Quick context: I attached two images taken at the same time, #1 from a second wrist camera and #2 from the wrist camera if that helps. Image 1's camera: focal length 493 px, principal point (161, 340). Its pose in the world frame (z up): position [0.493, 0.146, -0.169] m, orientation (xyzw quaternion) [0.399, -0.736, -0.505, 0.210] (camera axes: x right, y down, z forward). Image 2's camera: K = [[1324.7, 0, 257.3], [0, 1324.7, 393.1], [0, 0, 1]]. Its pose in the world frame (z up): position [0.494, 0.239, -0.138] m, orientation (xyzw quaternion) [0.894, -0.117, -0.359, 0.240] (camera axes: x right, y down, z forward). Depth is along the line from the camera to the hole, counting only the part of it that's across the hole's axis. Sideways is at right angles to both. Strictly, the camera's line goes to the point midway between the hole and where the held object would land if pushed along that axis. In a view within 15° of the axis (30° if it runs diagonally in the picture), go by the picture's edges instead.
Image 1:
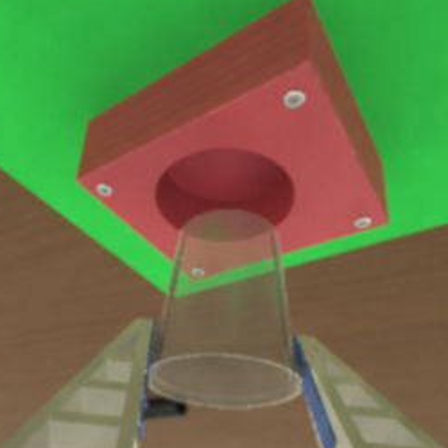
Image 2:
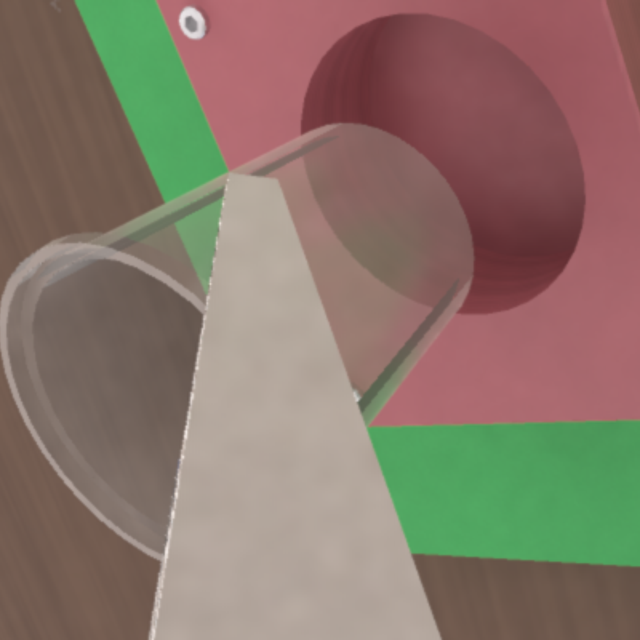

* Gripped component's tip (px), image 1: (228, 241)
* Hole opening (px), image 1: (223, 200)
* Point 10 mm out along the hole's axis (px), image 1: (221, 231)
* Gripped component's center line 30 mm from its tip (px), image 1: (223, 349)
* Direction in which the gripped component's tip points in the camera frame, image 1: [0.09, -0.91, 0.40]
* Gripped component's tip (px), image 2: (370, 233)
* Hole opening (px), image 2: (434, 172)
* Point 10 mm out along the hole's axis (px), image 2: (387, 210)
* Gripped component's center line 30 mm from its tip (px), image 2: (200, 373)
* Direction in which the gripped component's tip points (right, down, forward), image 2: [0.58, -0.51, 0.63]
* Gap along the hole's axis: 13 mm
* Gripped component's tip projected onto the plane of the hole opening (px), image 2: (429, 184)
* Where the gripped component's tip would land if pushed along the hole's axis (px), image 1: (230, 201)
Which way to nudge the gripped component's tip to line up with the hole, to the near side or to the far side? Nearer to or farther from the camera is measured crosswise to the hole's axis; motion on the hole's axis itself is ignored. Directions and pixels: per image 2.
Near side
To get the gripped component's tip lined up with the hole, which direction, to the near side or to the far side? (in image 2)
Near side
